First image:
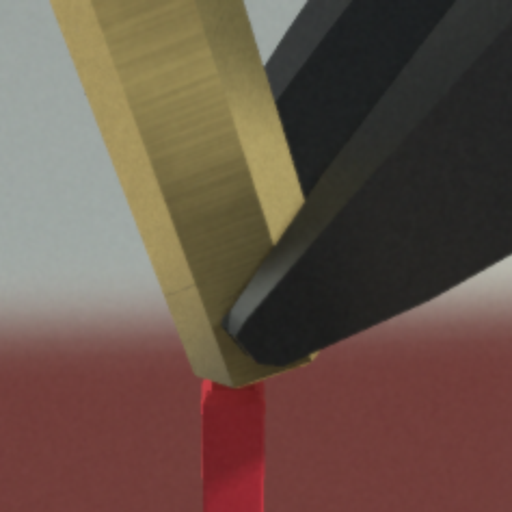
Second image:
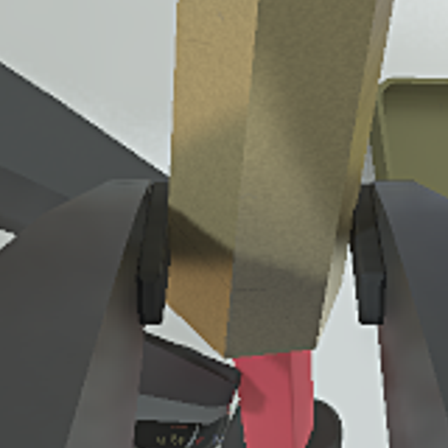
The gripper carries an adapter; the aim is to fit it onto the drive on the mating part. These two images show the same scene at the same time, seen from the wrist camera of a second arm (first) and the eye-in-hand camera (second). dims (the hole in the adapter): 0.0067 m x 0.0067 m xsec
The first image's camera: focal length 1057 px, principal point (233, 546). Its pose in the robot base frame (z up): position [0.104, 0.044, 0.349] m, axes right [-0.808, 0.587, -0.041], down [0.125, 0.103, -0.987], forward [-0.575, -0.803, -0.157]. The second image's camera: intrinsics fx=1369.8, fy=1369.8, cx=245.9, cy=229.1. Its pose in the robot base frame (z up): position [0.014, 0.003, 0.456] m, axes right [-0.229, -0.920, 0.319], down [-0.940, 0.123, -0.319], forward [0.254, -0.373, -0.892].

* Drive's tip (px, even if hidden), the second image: (267, 273)
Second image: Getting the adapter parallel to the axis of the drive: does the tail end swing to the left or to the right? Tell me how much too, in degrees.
Left, 8°
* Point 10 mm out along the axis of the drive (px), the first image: (233, 284)
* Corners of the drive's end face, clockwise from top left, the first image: (207, 372), (258, 372), (259, 392), (206, 392)
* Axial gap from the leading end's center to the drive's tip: 3 mm
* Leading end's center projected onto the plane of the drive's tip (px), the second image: (255, 308)
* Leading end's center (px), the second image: (253, 295)
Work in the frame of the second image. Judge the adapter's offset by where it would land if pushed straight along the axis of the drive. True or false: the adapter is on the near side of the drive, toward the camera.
True
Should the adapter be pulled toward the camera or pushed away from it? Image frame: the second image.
pushed
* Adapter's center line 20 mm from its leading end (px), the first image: (199, 152)
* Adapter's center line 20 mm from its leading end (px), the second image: (274, 119)
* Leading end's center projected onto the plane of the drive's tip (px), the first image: (267, 381)
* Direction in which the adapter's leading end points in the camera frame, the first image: [0.33, 0.81, 0.49]
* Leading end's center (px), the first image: (268, 352)
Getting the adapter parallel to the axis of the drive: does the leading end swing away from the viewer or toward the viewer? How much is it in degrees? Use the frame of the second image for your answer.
Away, 17°
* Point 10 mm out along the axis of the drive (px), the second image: (263, 223)
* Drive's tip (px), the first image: (233, 382)
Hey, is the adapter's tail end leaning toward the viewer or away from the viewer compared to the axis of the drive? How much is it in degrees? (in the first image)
Toward, 1°
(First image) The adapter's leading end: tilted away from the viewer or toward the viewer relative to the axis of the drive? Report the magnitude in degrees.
Away, 1°
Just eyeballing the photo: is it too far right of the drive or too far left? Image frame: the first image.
It's too far right.
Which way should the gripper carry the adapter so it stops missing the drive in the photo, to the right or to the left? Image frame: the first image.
It should carry it to the left.
